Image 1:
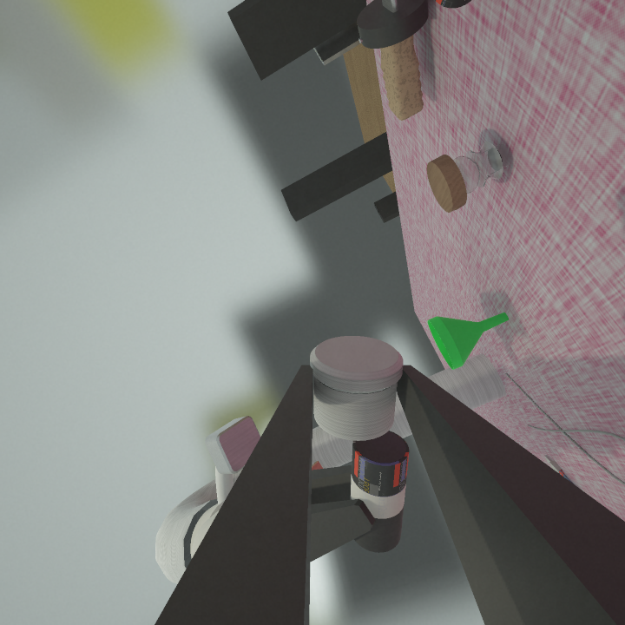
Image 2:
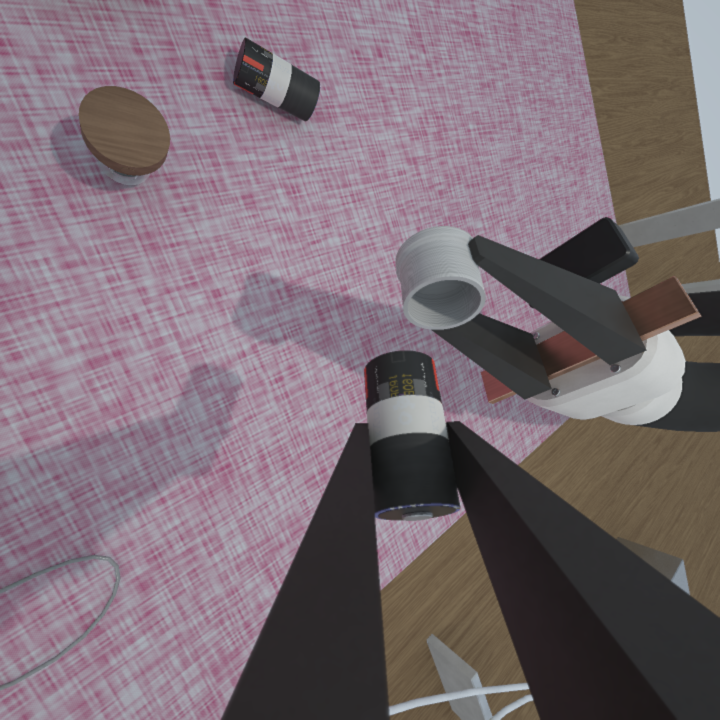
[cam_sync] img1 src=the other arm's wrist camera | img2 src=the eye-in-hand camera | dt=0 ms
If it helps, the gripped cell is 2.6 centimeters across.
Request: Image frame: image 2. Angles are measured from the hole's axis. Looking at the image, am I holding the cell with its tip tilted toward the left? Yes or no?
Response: Yes
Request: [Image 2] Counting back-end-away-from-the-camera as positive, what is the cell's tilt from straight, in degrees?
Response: 2 degrees
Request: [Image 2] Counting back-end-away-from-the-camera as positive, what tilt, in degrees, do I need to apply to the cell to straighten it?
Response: -2 degrees
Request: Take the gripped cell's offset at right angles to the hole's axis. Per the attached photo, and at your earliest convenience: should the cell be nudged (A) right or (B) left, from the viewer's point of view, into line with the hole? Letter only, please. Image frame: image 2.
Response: A
